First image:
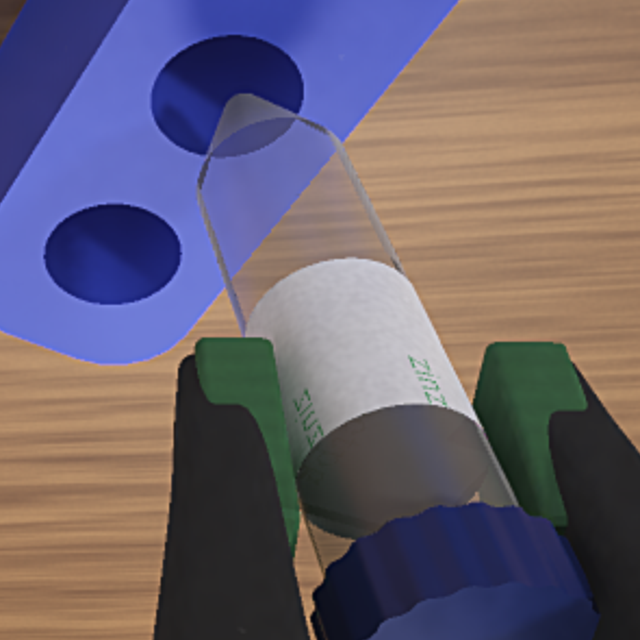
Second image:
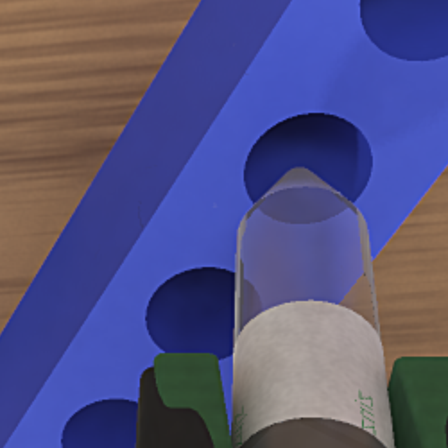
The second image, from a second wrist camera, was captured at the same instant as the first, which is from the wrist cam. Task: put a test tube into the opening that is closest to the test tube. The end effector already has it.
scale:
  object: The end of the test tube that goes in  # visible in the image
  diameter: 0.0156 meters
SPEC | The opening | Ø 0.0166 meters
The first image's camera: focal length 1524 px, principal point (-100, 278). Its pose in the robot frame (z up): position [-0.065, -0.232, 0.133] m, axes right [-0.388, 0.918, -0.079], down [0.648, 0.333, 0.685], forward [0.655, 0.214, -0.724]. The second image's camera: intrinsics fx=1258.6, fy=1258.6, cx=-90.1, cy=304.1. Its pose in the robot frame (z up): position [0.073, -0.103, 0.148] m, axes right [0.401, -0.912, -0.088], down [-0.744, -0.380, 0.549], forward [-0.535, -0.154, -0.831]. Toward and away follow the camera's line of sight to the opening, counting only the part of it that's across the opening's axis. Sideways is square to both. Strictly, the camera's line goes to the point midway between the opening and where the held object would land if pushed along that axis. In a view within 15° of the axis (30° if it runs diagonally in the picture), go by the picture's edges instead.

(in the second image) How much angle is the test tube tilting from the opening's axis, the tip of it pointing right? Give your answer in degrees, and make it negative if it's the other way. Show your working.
Tip at (298, 180)
30 mm back along its center line: (305, 320)
If it were straight, that would be at (343, 305)
The difference has a component of 41.5 px left
At about 9.29 px/mm, that's 41.5 / 9.29 = 4.5 mm
Its back end leans asin(4.5 / 30) = 9° that way, so its tip points right
So: 9

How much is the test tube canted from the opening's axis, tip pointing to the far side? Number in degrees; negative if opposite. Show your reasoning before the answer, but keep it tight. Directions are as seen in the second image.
If it were straight, the test tube would be seen about 30° from end-on
It's seen about 32° from end-on
Its back end leans 32 - 30 = 2° to the far side, so its tip points to the near side
So: -2

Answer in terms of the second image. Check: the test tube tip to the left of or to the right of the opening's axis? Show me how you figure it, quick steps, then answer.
Tip at (298, 180), opening at (307, 170)
Gap along the axis ≈ 2.3 mm
Pushed straight in, it lands at (296, 172)
Its miss has a component of 11.6 px left
Scale that way ≈ 7.91 px/mm
Offset = 11.6 / 7.91 = 1.5 mm
So: Left
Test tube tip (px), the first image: (242, 108)
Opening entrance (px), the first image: (226, 98)
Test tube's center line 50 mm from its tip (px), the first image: (374, 431)
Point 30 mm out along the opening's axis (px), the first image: (250, 286)
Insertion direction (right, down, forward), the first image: [0.08, -0.68, 0.72]
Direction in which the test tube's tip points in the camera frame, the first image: [-0.04, -0.62, 0.78]
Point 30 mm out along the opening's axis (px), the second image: (353, 292)
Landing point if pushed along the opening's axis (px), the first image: (240, 96)
